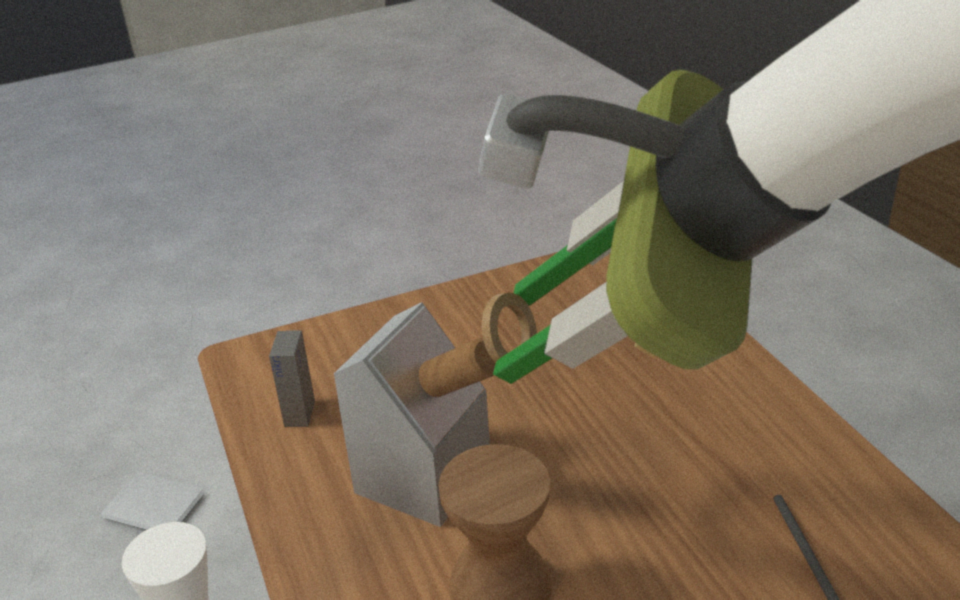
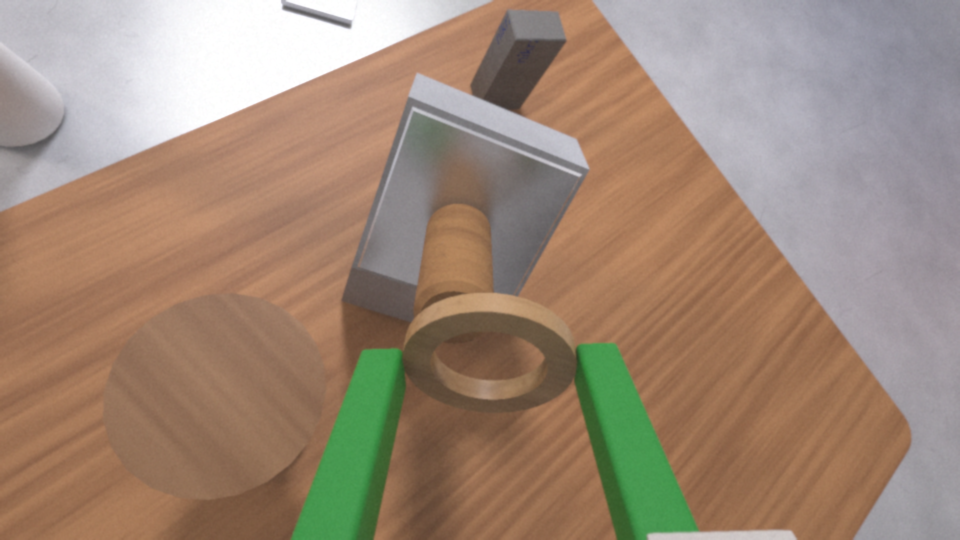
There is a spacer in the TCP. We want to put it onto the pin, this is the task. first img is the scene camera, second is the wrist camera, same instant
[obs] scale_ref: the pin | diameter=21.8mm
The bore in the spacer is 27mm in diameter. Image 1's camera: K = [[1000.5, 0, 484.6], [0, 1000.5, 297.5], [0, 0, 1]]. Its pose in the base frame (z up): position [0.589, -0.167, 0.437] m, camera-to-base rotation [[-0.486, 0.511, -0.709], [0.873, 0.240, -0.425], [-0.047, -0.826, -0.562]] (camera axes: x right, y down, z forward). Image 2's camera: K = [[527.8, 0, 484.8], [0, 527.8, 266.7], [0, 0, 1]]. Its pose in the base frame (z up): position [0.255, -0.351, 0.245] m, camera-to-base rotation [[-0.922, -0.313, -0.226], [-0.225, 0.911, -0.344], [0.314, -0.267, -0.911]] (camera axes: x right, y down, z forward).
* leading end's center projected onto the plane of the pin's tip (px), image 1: (486, 339)

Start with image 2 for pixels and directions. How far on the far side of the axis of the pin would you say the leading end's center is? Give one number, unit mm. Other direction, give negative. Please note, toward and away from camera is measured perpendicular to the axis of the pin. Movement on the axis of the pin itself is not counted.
-3
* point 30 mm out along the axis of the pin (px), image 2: (448, 406)
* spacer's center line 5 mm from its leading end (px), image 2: (488, 366)

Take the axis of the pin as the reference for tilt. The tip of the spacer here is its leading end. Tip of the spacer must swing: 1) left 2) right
1

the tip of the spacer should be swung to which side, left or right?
left
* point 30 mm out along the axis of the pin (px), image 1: (525, 340)
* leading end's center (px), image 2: (489, 348)
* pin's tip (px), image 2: (453, 318)
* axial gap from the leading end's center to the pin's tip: 15 mm
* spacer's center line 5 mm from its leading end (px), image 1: (513, 330)

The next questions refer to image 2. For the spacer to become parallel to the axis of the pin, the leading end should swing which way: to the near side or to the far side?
far side

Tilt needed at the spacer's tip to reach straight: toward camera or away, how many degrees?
Away, 11°
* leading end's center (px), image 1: (505, 331)
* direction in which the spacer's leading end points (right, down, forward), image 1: [-0.77, 0.15, 0.62]
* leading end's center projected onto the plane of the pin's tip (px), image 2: (488, 309)
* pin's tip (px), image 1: (486, 356)
